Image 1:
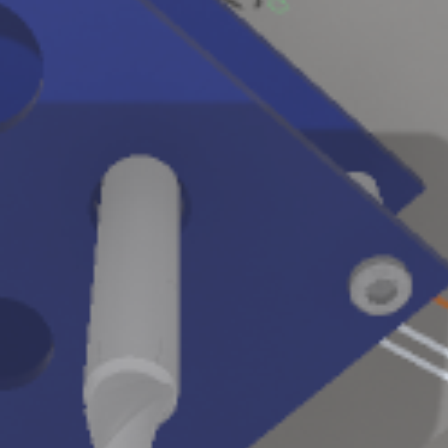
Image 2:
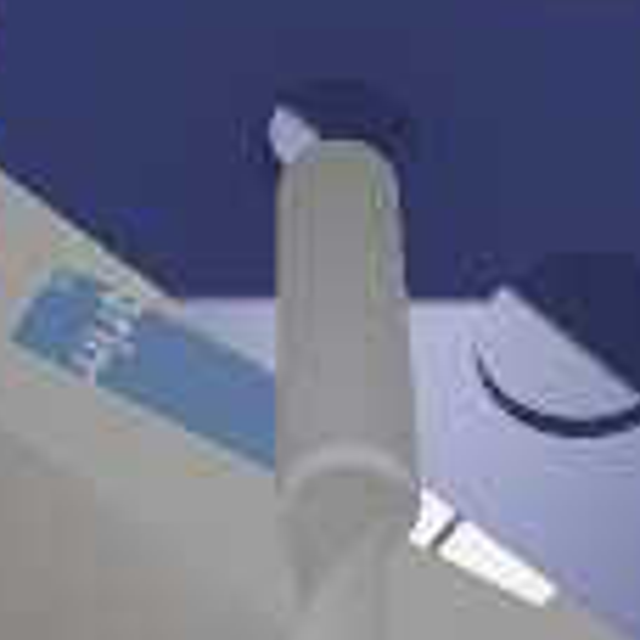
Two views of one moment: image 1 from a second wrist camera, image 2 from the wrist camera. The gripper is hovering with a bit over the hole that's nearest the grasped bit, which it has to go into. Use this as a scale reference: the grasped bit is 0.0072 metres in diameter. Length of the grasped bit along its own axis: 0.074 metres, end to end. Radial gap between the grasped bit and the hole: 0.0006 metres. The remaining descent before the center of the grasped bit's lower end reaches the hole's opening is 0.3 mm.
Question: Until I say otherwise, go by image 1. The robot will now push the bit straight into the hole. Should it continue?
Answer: Not yet. Shift the bit 2.6 mm away from the camera. Then guide it straight in.

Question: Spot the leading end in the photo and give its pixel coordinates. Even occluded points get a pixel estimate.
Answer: (140, 185)

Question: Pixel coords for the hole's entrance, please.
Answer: (140, 208)

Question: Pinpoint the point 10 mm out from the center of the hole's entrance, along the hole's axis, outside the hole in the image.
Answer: (141, 263)

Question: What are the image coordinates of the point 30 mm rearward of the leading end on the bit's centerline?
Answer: (131, 376)

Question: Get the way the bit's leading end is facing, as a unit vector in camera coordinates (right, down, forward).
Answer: [0.04, -0.57, 0.82]

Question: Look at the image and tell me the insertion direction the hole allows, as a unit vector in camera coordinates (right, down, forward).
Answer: [0.00, -0.55, 0.83]

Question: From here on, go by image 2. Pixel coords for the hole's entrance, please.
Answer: (337, 145)

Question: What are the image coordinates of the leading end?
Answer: (337, 186)

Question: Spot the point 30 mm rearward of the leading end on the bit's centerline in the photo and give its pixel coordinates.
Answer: (348, 475)

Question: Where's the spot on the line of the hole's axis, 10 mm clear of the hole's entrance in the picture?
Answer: (334, 230)

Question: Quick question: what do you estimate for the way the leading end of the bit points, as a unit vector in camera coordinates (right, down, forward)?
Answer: [-0.03, -0.55, 0.84]

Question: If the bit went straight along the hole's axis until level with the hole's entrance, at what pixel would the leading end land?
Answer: (338, 183)

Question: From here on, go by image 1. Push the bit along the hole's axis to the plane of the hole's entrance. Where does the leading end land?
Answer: (140, 184)
